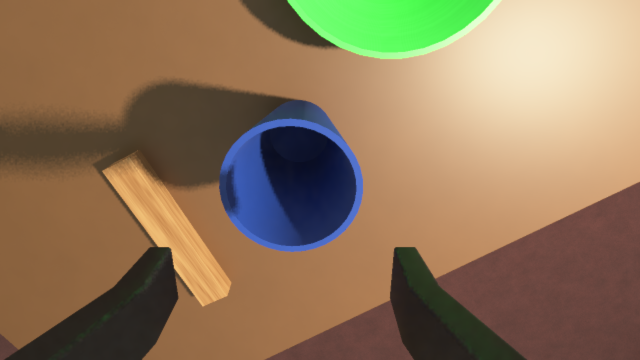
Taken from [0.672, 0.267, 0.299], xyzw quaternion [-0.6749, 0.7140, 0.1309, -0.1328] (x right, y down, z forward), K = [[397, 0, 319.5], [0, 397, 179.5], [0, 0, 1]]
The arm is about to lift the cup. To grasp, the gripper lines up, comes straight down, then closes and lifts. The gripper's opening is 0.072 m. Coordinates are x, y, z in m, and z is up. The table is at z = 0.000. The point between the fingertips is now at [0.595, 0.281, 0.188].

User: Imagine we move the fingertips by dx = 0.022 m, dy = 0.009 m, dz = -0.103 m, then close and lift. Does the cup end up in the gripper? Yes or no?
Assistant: No

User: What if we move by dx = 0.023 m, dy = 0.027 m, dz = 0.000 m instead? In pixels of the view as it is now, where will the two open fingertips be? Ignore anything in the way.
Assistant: [75, 215] and [307, 215]

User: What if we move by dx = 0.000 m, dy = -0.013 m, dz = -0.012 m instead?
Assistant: [220, 253] and [420, 252]

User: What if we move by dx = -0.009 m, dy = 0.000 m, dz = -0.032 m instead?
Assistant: [204, 247] and [377, 247]

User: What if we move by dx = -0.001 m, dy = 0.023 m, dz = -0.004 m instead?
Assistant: [111, 272] and [322, 272]

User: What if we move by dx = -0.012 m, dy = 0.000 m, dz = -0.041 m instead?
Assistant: [210, 242] and [374, 242]

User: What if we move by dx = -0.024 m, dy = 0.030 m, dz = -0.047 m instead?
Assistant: [154, 262] and [309, 262]
